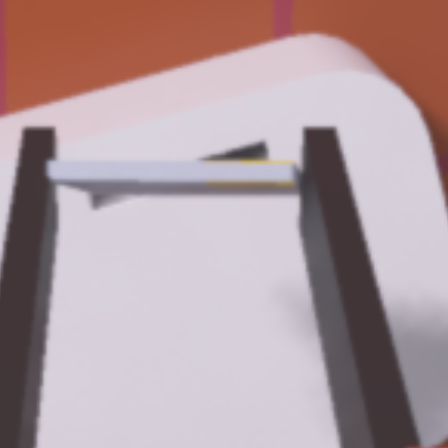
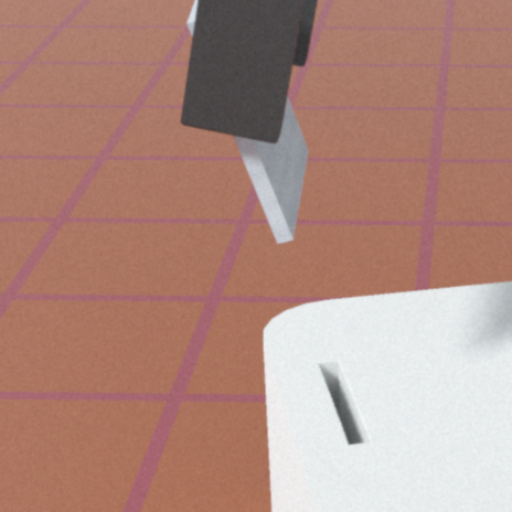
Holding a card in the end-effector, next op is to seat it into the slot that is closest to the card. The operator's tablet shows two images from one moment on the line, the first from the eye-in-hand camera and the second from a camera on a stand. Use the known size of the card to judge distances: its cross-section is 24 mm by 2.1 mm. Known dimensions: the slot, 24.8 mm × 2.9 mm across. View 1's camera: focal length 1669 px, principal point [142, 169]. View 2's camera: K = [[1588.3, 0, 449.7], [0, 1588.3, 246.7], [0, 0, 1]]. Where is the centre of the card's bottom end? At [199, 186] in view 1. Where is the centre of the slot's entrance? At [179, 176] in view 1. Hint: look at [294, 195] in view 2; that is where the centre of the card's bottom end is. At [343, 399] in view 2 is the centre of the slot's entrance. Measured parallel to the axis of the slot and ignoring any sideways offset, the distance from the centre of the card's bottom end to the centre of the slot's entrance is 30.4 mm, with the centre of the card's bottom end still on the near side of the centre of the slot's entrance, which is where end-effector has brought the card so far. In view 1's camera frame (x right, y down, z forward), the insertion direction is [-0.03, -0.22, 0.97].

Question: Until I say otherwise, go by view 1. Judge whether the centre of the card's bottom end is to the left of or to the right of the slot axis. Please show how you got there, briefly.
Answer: Leading end at [199, 186], slot at [179, 176]
Gap along the axis ≈ 30.4 mm
Pushed straight in, it lands at [184, 133]
Its miss has a component of 5.2 px right
Scale that way ≈ 7.47 px/mm
Offset = 5.2 / 7.47 = 0.7 mm
So: Right
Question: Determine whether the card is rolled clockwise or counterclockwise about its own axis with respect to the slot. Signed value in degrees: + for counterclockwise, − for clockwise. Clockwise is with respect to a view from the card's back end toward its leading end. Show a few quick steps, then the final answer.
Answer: Across its leading end, its midline runs from [199, 196] to [199, 177]
Matched to the slot, that would run from [202, 195] to [197, 178]
So it's rolled about 15° clockwise
So: -15
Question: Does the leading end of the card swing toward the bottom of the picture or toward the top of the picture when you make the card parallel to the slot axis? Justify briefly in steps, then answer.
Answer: Leading end at [199, 186]
30 mm back along its center line: [172, 172]
If it were straight, that would be at [219, 258]
The difference has a component of 82.5 px toward the top of the picture
At about 9.89 px/mm, that's 82.5 / 9.89 = 8.3 mm
Its back end leans asin(8.3 / 30) = 16° that way, so its leading end points toward the bottom of the picture
So: Up
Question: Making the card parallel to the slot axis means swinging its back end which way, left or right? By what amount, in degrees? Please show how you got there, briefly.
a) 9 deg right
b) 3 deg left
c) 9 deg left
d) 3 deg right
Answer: Leading end at [199, 186]
30 mm back along its center line: [172, 172]
If it were straight, that would be at [219, 258]
The difference has a component of 47.0 px left
At about 10.2 px/mm, that's 47.0 / 10.2 = 4.6 mm
Its back end leans asin(4.6 / 30) = 9° that way, so its leading end points right
So: a
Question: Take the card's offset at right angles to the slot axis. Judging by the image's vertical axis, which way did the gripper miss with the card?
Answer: Up
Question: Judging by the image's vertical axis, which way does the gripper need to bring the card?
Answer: Down
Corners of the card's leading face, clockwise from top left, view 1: [97, 177], [304, 178], [303, 196], [96, 195]
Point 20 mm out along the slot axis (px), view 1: [188, 213]
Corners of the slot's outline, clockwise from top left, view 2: [318, 362], [338, 359], [370, 441], [349, 444]
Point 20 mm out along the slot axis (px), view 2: [339, 269]
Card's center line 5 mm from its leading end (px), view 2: [281, 164]
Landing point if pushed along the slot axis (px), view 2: [302, 397]
